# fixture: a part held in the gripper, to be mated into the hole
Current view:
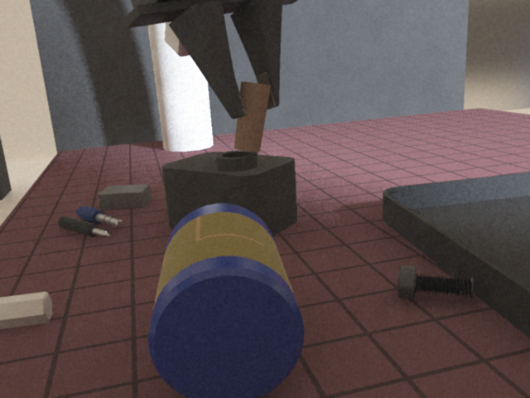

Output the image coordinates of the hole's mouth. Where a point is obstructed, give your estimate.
[236, 154]
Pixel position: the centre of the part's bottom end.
[246, 150]
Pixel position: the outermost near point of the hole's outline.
[236, 157]
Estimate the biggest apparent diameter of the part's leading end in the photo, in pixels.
26 px
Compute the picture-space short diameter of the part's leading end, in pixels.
2 px
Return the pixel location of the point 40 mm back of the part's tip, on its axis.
[255, 89]
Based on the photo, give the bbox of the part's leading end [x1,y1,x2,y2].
[234, 148, 259, 152]
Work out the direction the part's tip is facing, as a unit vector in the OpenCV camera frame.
[-0.14, 0.98, 0.16]
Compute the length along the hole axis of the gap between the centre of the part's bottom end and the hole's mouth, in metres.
0.0031 m
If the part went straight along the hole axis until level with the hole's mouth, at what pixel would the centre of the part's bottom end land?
[247, 154]
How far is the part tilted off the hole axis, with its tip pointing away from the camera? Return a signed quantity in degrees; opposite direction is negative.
-6
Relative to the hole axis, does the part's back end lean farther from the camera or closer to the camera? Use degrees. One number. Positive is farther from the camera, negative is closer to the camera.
6
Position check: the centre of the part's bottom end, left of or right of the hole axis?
right
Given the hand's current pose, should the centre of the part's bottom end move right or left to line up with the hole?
left
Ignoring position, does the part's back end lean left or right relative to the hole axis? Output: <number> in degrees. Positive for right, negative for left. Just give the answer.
12
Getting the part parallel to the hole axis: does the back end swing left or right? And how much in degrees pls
left, 12°
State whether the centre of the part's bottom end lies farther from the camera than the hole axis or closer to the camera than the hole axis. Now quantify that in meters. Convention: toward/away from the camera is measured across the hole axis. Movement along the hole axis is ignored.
Can't tell exactly from this view: probably between 0.0130 m closer and 0.0020 m farther. I'd look again from closer, or from another side.
